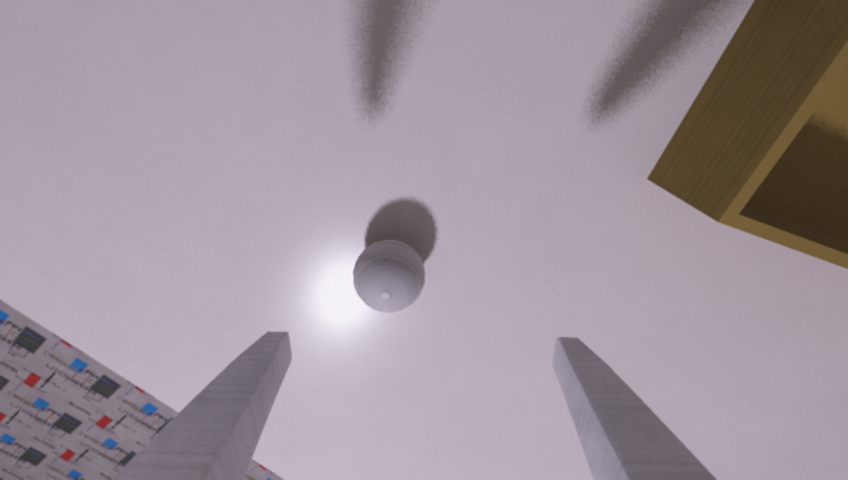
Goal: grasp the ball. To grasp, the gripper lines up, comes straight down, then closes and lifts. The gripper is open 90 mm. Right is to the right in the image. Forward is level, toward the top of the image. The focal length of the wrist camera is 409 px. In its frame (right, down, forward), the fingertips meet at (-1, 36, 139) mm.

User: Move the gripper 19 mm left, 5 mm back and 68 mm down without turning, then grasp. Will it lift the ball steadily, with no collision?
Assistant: Yes.
